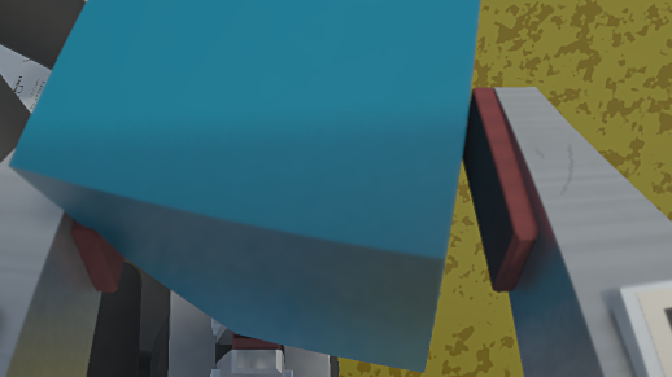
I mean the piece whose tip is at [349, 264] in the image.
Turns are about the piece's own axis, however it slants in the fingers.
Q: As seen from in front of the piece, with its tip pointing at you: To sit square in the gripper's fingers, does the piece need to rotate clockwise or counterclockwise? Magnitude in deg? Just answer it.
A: clockwise, 14 deg
